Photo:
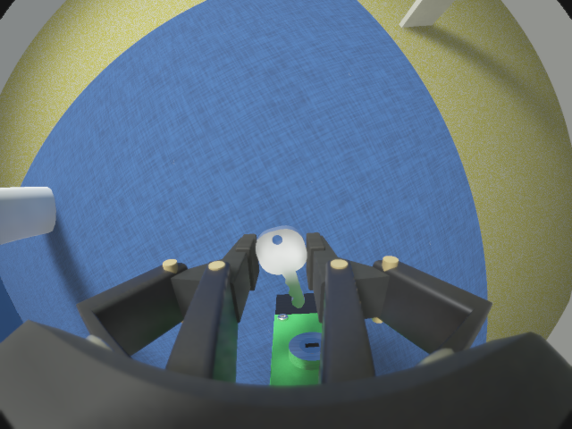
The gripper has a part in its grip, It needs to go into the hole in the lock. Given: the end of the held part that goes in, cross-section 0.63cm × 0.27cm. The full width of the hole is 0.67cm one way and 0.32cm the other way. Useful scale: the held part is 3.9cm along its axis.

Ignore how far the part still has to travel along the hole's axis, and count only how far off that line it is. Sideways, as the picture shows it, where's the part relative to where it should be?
Too far left
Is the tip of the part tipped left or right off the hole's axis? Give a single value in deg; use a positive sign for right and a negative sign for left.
12.6
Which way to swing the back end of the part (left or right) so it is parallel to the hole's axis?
Right
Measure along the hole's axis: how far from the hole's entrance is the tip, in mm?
20.7 mm
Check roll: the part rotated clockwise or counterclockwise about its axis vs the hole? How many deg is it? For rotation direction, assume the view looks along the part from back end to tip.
Can't tell exactly from this view: somewhere between 9.0° clockwise and 21.0° counterclockwise. I'd look again from closer, or from another side.
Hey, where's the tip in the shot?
[299, 306]
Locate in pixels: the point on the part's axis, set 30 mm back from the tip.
[281, 250]
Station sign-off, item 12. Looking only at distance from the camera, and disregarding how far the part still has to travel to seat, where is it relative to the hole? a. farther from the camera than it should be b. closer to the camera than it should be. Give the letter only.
a
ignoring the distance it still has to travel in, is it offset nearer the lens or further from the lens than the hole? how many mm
further from the lens, 3.8 mm
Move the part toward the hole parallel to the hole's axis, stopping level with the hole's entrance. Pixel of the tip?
[299, 340]
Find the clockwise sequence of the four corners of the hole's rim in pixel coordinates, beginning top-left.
[304, 343], [318, 342], [319, 346], [305, 347]
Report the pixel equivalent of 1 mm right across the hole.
2.1
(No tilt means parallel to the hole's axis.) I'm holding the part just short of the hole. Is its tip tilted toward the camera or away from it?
Away from the camera.
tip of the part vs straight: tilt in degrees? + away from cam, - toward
+12.9°
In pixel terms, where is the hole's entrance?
[312, 345]
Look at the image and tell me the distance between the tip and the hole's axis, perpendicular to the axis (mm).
7.2 mm
